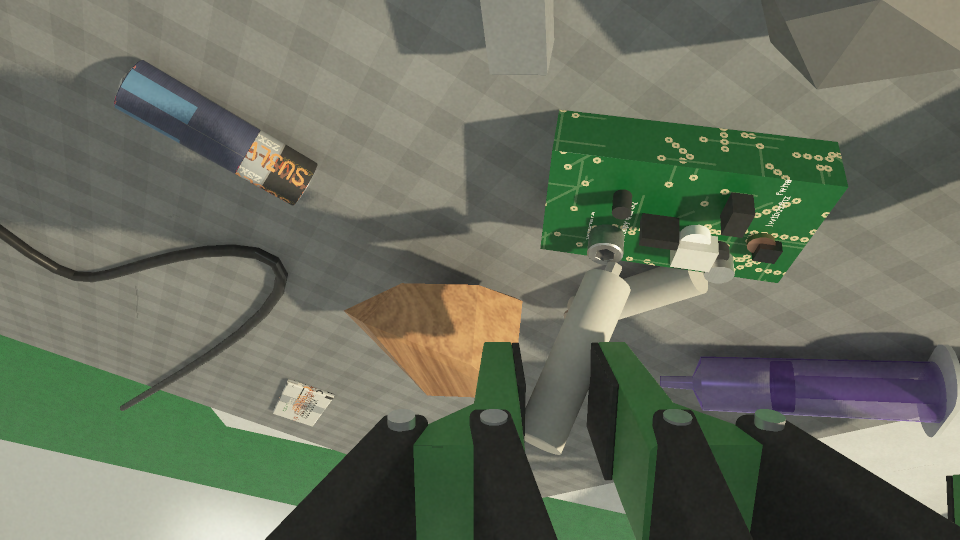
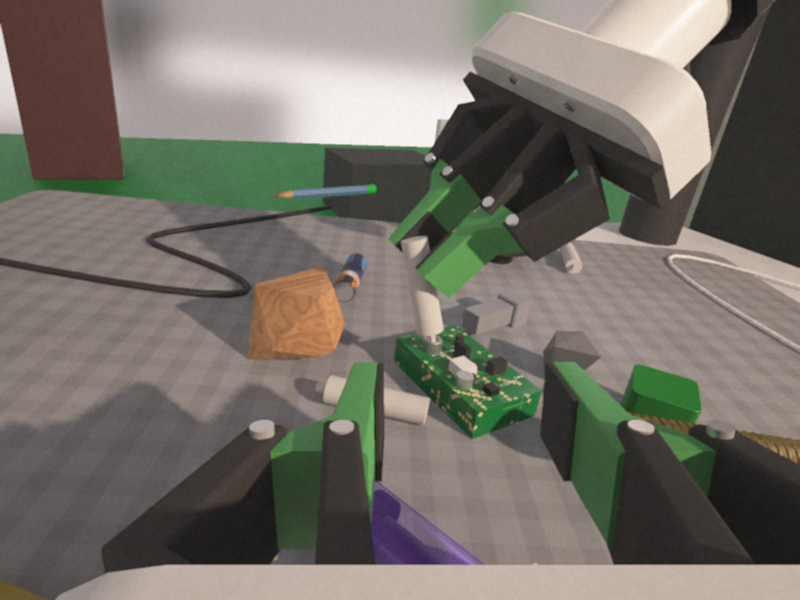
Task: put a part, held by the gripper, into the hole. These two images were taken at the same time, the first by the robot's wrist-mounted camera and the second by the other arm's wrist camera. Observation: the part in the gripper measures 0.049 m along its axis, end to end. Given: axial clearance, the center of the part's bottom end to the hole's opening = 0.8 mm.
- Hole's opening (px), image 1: [604, 255]
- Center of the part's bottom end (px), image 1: [614, 265]
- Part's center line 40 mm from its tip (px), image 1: [553, 407]
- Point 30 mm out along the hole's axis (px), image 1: [595, 360]
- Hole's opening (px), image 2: [433, 338]
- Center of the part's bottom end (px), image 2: [432, 341]
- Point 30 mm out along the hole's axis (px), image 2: [441, 281]
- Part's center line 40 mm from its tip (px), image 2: [417, 258]
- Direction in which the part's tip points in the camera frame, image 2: [0.18, 0.94, 0.29]
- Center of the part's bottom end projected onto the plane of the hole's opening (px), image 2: [431, 343]
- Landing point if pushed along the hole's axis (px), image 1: [614, 263]

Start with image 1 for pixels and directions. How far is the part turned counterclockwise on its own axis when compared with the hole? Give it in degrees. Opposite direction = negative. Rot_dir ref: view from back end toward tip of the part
0

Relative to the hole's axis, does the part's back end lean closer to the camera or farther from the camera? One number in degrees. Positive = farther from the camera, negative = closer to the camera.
8

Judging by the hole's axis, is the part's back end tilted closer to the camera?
No

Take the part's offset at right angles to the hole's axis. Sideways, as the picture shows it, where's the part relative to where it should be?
Too far right

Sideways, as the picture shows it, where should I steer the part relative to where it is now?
Further left

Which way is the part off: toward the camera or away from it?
Away from the camera, 3 mm.

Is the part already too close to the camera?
No

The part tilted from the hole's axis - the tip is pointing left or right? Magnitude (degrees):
Right, 17°

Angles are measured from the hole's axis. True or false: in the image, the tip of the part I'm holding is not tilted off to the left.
True
